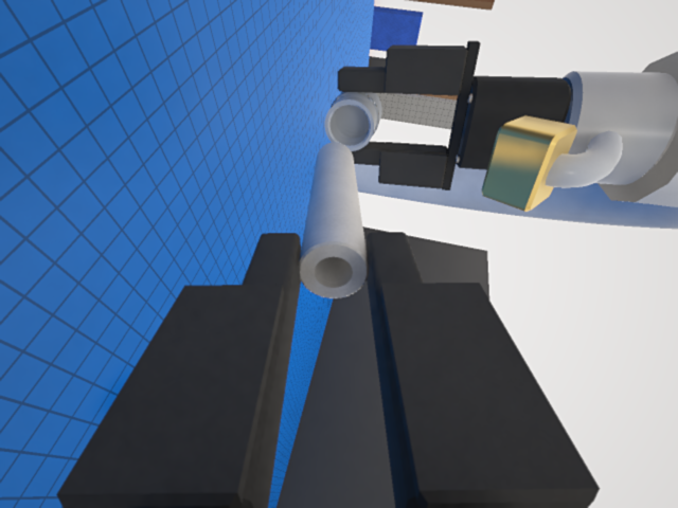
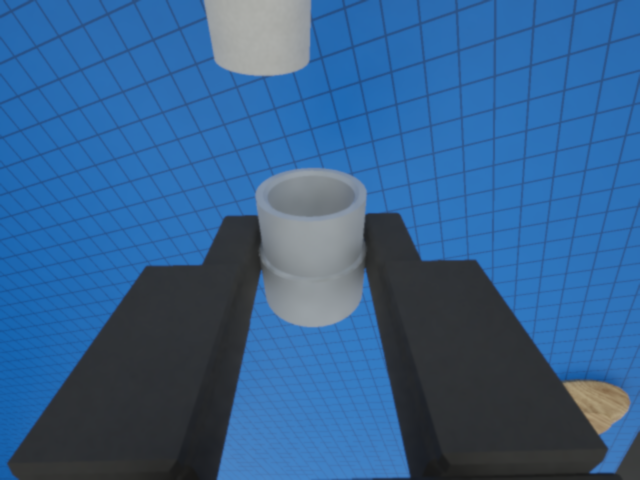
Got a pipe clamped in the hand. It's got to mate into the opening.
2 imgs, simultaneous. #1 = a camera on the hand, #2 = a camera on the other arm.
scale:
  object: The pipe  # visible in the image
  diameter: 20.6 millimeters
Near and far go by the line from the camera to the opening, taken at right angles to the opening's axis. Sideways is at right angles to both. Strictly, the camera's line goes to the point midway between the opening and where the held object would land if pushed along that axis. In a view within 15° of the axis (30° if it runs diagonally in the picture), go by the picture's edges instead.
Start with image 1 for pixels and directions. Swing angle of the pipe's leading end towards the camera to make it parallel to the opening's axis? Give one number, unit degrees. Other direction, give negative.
+9
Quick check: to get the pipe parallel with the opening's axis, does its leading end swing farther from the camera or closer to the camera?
closer
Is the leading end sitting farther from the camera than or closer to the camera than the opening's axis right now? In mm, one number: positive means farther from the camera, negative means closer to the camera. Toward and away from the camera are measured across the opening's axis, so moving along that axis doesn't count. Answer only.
+9.9
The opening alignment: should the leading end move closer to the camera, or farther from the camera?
closer
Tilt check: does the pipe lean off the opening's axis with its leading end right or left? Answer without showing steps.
left
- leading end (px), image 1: (334,161)
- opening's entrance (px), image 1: (349,126)
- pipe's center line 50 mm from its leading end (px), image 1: (334,198)
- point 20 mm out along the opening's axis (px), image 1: (343,136)
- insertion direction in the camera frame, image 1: [0.19, -0.59, 0.78]
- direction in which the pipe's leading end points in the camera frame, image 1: [-0.01, -0.55, 0.84]
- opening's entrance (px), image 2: (311,190)
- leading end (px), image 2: (262,57)
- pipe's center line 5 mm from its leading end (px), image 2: (260,30)
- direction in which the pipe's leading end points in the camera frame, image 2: [-0.06, 0.67, 0.74]
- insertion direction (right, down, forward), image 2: [0.01, 0.80, 0.60]
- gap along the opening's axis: 31.9 mm
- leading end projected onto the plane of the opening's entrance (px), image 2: (276,187)
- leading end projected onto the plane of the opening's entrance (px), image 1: (344,142)
